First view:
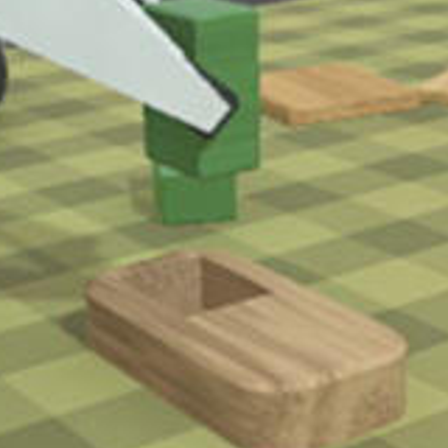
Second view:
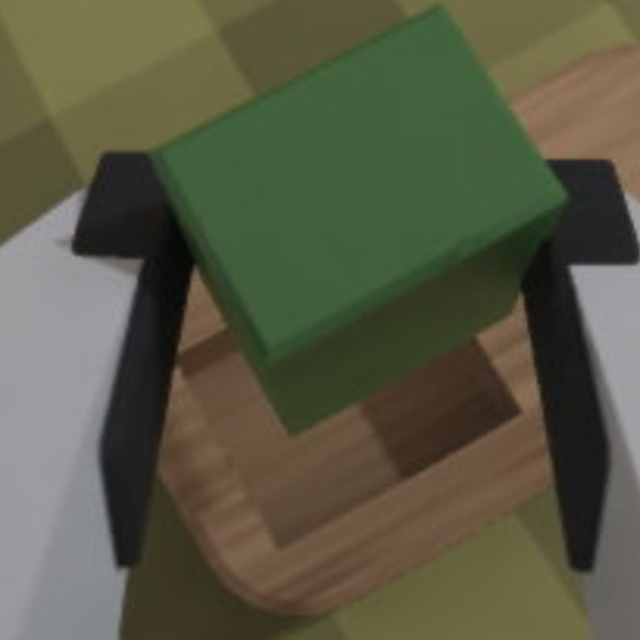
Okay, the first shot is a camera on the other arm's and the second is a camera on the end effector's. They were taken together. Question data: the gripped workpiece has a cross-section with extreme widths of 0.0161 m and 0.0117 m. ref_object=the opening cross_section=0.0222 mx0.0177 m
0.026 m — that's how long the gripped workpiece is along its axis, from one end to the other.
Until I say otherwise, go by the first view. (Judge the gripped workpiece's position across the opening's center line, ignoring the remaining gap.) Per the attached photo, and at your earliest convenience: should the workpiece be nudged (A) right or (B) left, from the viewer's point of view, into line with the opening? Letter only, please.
B

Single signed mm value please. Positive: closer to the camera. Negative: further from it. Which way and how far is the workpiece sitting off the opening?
0.7

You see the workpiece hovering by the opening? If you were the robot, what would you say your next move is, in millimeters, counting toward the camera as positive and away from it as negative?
-0.7 mm

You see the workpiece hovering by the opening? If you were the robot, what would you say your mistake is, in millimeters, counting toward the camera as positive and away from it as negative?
+0.7 mm
